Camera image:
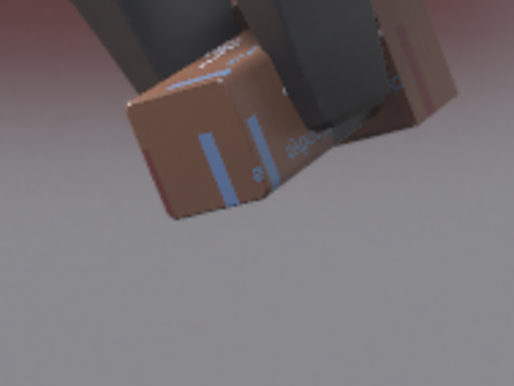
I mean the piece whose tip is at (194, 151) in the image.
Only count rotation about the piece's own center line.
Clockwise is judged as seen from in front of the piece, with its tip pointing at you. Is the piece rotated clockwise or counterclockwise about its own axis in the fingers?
Clockwise
